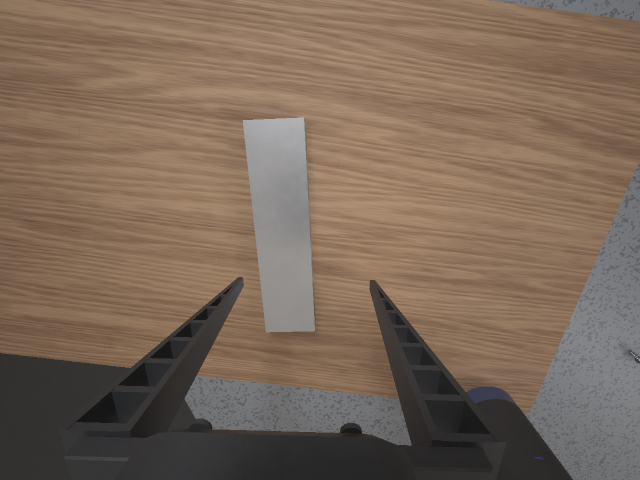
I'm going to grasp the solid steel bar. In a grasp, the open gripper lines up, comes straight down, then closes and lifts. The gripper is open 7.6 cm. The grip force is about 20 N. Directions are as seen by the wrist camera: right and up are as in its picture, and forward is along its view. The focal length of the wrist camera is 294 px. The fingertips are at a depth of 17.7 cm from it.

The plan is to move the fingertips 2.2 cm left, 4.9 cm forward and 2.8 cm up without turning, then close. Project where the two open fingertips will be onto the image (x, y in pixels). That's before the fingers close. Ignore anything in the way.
(231, 236) and (329, 238)

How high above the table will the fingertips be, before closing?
1.5 cm

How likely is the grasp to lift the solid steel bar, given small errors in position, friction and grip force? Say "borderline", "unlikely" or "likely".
borderline
